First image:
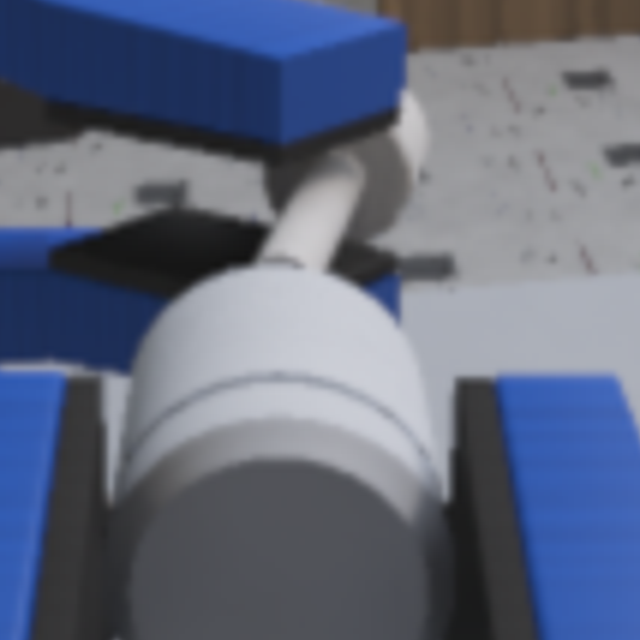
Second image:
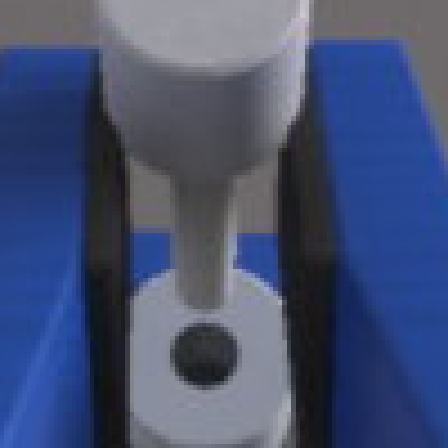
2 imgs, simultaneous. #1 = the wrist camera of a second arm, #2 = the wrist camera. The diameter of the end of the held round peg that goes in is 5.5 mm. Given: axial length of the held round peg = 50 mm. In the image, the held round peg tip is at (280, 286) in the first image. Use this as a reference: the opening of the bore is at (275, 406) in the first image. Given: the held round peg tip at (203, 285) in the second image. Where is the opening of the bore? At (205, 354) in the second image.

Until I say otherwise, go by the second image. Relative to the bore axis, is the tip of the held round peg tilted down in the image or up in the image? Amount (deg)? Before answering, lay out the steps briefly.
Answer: Tip at (203, 285)
30 mm back along its center line: (202, 128)
If it were straight, that would be at (202, 186)
The difference has a component of 59.6 px up in the image
At about 12.19 px/mm, that's 59.6 / 12.19 = 4.9 mm
Its rear end leans asin(4.9 / 30) = 9° that way, so its tip points down in the image
=> 9 deg down
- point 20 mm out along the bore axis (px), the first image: (273, 316)
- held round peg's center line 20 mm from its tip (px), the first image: (315, 219)
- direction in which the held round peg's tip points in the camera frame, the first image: [-0.11, 0.27, -0.96]
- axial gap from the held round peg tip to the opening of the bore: 27.7 mm
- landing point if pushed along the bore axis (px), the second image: (204, 349)
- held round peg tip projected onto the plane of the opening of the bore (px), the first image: (284, 406)
